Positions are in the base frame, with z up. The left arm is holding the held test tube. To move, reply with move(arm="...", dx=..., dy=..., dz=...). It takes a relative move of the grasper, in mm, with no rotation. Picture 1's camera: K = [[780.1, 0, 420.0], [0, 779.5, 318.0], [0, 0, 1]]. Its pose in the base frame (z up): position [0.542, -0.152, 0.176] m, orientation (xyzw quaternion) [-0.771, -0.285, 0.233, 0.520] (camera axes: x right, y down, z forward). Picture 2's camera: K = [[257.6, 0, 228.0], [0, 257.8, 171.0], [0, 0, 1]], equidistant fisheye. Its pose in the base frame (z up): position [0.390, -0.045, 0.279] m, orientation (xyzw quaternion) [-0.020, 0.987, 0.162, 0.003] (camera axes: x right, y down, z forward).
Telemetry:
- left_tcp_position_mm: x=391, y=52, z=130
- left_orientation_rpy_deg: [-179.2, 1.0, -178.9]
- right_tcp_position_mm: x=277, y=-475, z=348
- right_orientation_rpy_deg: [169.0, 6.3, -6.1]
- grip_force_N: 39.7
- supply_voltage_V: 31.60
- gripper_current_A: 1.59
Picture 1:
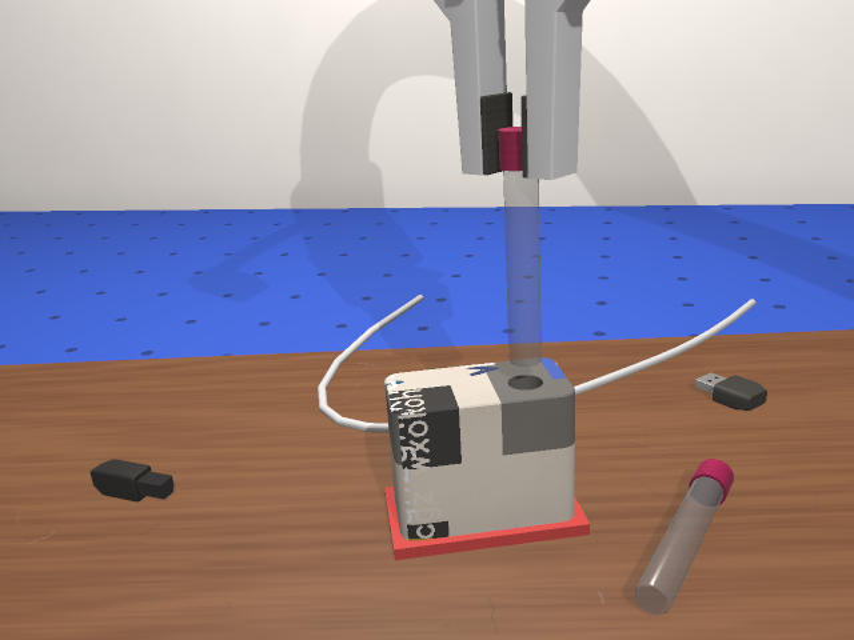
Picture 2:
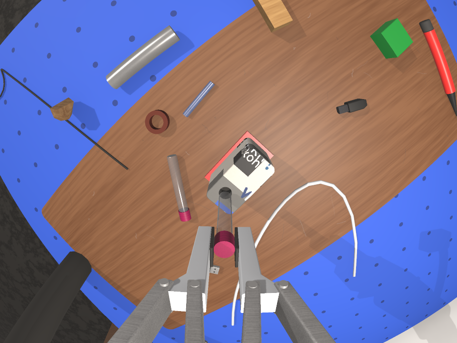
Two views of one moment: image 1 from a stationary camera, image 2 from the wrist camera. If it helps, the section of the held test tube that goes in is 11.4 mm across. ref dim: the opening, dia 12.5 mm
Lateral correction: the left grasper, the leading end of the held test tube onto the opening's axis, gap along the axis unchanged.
move(arm="left", dx=0, dy=0, dz=0)
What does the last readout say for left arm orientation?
[-179.2, 1.0, -178.9]
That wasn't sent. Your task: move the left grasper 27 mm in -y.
move(arm="left", dx=0, dy=-27, dz=0)
